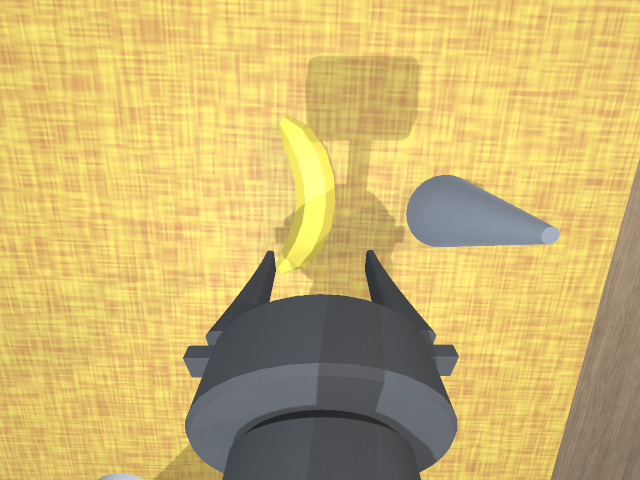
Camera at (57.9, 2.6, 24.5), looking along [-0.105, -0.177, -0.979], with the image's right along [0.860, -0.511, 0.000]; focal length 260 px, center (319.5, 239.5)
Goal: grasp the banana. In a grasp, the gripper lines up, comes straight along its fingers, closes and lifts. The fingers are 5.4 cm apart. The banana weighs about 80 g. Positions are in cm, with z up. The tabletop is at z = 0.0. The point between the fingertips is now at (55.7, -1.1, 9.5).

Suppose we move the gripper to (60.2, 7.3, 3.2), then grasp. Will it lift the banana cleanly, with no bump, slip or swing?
No

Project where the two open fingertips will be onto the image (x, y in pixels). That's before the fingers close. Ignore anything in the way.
(279, 115) and (350, 115)

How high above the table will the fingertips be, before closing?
3.2 cm
